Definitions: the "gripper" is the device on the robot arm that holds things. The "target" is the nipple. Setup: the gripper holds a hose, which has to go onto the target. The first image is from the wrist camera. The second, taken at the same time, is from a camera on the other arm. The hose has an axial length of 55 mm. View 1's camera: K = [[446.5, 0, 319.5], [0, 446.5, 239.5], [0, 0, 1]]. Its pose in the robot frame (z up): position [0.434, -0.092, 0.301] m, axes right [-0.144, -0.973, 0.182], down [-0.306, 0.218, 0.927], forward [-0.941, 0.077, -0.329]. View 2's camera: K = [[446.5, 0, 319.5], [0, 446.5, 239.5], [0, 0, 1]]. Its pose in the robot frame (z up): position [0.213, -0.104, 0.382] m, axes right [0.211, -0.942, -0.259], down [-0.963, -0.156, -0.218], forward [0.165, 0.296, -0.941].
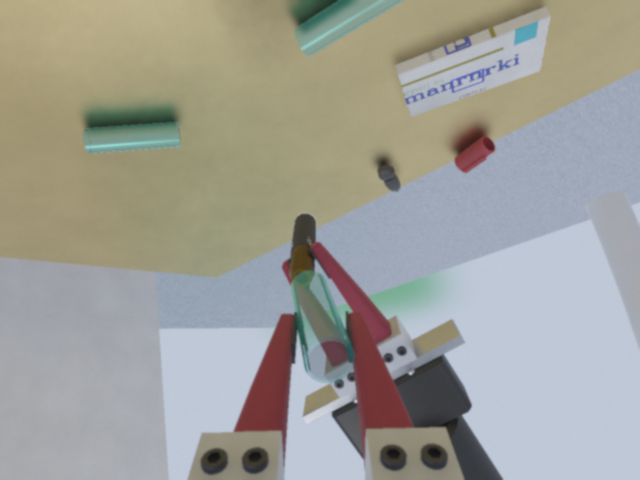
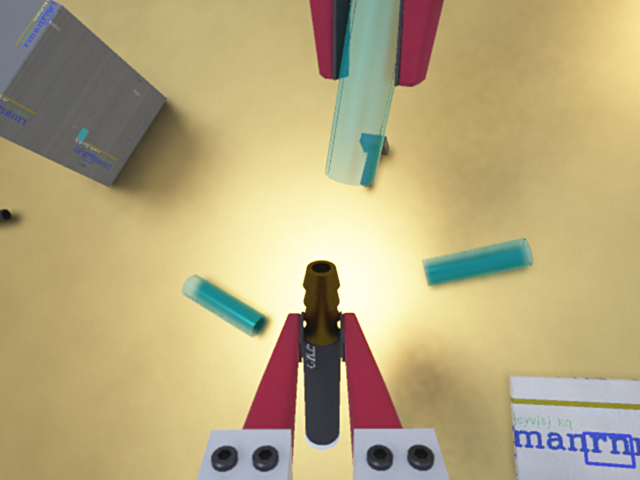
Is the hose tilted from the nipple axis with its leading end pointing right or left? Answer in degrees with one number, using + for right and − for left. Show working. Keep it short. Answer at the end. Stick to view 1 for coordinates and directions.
Leading end at [309, 287]
50 mm back along its center line: [327, 352]
If it were straight, that would be at [306, 364]
The difference has a component of 19.5 px right
At about 3.27 px/mm, that's 19.5 / 3.27 = 6.0 mm
Its tail end leans asin(6.0 / 50) = 7° that way, so its leading end points left
So: -7
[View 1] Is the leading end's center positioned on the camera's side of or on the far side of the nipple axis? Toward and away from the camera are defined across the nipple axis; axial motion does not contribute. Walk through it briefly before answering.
View 1: leading end at [309, 287], nipple at [301, 278]
View 2: leading end at [349, 176], nipple at [321, 267]
Let g be the gap along the axis, d the offset away from view 1's camera, and s the offset to the right in view 1
s ≈ 3.5 mm
In view 1 it looks 3.8 mm out along the axis: 0.45 g + 0.89 d - 0.02 s = 3.8
In view 2 it looks 27.3 mm out along the axis: 0.84 g - 0.43 d - 0.32 s = 27.3
Solving: g = 28.6 mm, d = -10.1 mm
So: Camera's side
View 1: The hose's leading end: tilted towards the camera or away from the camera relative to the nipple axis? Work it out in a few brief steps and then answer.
Leading end at [309, 287]
50 mm back along its center line: [327, 352]
If it were straight, that would be at [306, 364]
The difference has a component of 11.9 px towards the camera
At about 2.73 px/mm, that's 11.9 / 2.73 = 4.4 mm
Its tail end leans asin(4.4 / 50) = 5° that way, so its leading end points away from the camera
So: Away
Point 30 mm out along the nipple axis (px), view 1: [299, 310]
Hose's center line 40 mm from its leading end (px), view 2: [376, 31]
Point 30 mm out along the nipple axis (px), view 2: [320, 179]
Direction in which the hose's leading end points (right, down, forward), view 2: [-0.14, 0.87, 0.48]
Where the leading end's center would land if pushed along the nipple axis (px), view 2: [347, 257]
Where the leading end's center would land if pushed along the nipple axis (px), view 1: [309, 259]
